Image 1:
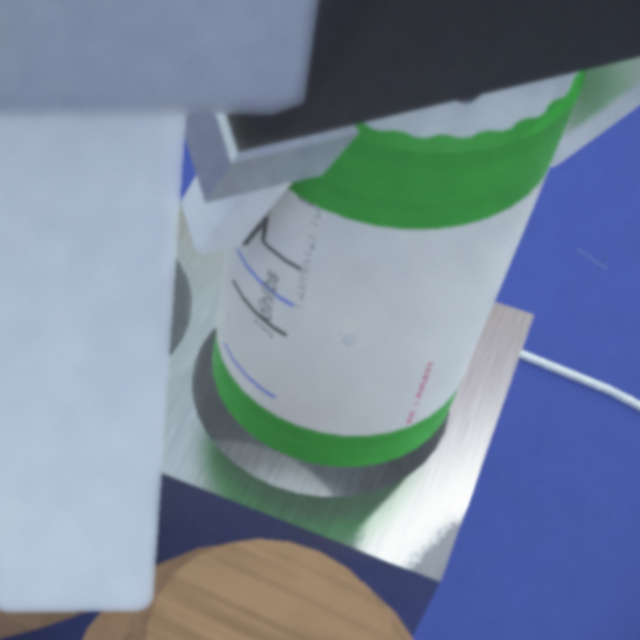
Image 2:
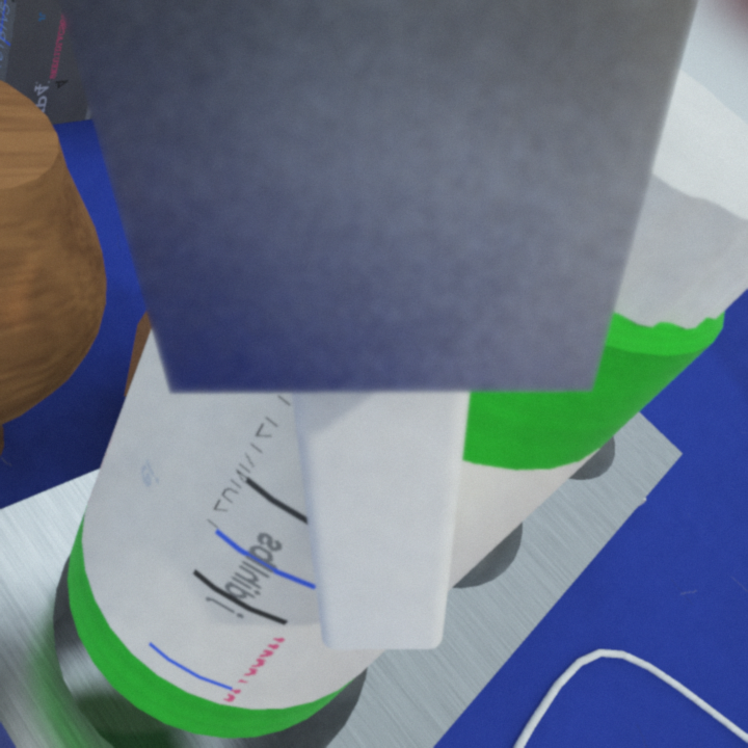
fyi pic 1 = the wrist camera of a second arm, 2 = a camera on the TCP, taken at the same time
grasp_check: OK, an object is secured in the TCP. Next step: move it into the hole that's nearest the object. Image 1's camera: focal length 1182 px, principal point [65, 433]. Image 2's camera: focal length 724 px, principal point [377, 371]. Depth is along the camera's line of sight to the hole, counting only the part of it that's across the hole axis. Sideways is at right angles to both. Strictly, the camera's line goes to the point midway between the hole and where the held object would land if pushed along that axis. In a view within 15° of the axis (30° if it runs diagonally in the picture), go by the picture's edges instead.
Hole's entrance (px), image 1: [319, 388]
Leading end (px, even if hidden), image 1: [331, 371]
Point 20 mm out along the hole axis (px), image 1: [331, 339]
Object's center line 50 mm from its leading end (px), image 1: [367, 231]
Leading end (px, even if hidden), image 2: [228, 580]
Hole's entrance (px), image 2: [226, 610]
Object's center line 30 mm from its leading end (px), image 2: [283, 496]
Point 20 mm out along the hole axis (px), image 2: [259, 562]
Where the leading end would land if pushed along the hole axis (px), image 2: [211, 606]
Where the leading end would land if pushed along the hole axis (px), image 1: [324, 397]

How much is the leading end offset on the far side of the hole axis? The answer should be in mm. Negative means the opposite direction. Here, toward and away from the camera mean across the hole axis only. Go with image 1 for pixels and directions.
-2.7
